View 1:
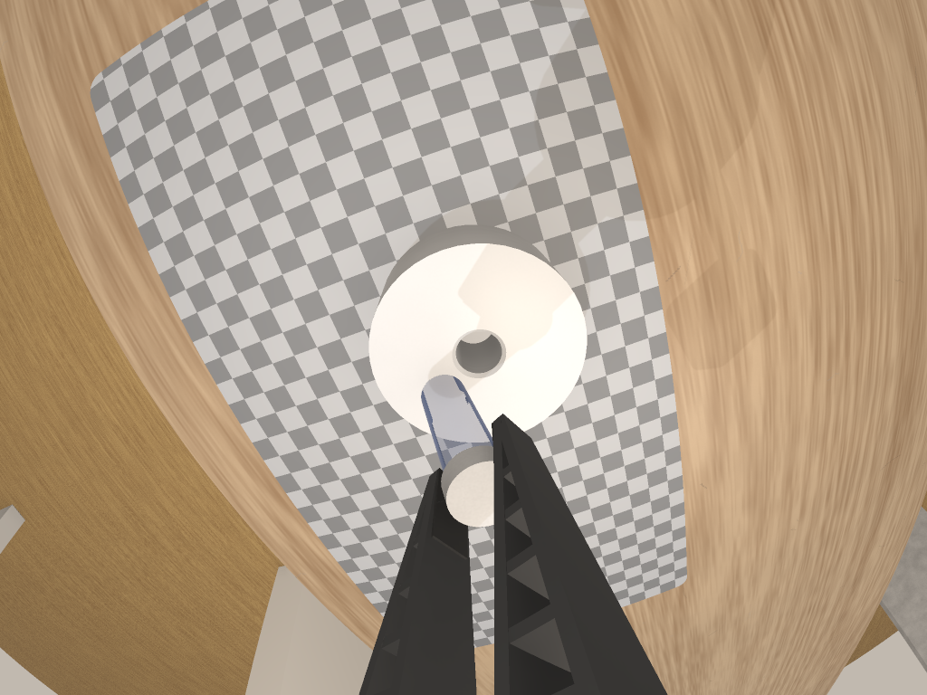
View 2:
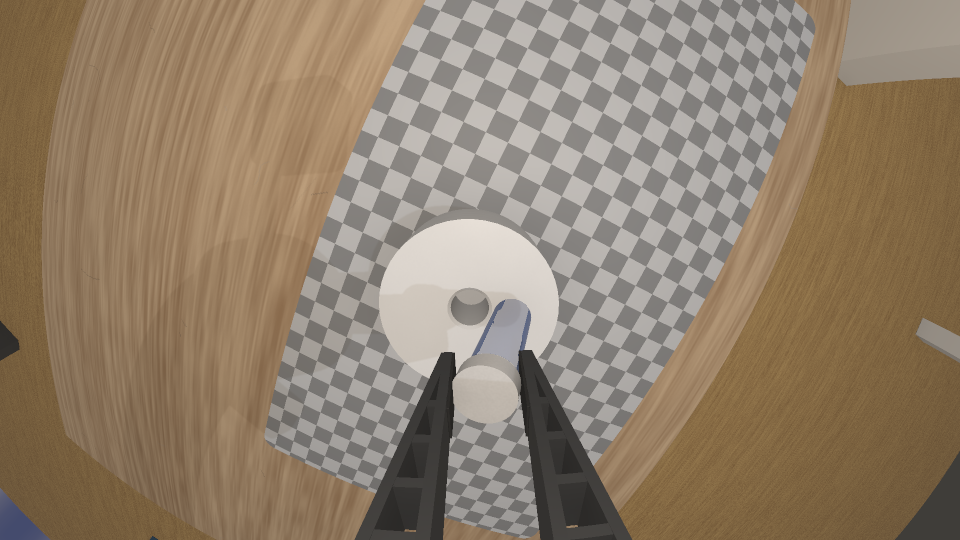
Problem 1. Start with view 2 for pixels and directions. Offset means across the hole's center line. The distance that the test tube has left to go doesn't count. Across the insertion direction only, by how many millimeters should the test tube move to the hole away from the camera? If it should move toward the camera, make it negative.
-2 mm
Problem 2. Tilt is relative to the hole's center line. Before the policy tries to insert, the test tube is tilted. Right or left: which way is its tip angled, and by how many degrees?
Right, 11 degrees
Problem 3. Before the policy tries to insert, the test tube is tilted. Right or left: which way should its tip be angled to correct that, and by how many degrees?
Left, 11 degrees
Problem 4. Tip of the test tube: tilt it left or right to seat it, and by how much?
Left by 11°
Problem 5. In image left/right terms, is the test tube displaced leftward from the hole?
No
